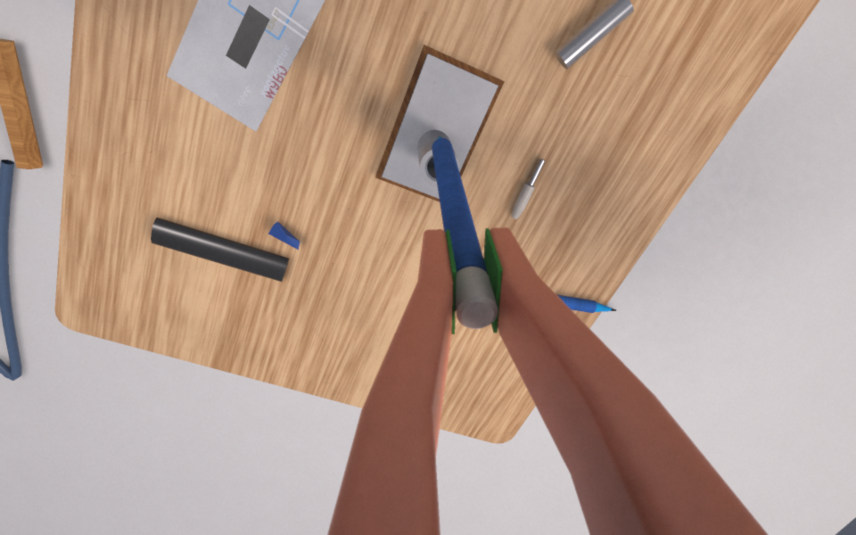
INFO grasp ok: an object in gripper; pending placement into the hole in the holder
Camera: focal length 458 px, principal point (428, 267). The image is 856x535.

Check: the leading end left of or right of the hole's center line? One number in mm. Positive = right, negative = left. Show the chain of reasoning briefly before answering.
Leading end at (439, 137), hole at (439, 167)
Gap along the axis ≈ 1.5 mm
Pushed straight in, it lands at (439, 136)
Its miss has a component of 0.5 px left
Scale that way ≈ 1.98 px/mm
Offset = 0.5 / 1.98 = 0.3 mm
Answer: -0.3
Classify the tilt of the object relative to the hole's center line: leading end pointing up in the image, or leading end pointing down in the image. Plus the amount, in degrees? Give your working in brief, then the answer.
Leading end at (439, 137)
50 mm back along its center line: (447, 171)
If it were straight, that would be at (448, 164)
The difference has a component of 7.3 px down in the image
At about 2.47 px/mm, that's 7.3 / 2.47 = 3.0 mm
Its back end leans asin(3.0 / 50) = 3° that way, so its leading end points up in the image
Answer: 3° up
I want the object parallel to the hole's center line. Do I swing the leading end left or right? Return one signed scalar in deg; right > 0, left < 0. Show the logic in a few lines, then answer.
Leading end at (439, 137)
50 mm back along its center line: (447, 171)
If it were straight, that would be at (448, 164)
The difference has a component of 1.5 px left
At about 2.5 px/mm, that's 1.5 / 2.5 = 0.6 mm
Its back end leans asin(0.6 / 50) = 1° that way, so its leading end points right
Answer: -1
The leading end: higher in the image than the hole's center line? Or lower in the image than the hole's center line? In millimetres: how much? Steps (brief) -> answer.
Leading end at (439, 137), hole at (439, 167)
Gap along the axis ≈ 1.5 mm
Pushed straight in, it lands at (439, 136)
Its miss has a component of 31.4 px up in the image
Scale that way ≈ 1.98 px/mm
Offset = 31.4 / 1.98 = 15.9 mm
Answer: 15.9 mm higher
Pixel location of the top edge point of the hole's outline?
(439, 155)
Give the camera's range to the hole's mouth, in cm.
24.1 cm
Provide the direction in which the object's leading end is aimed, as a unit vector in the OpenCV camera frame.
[-0.04, -0.52, 0.85]
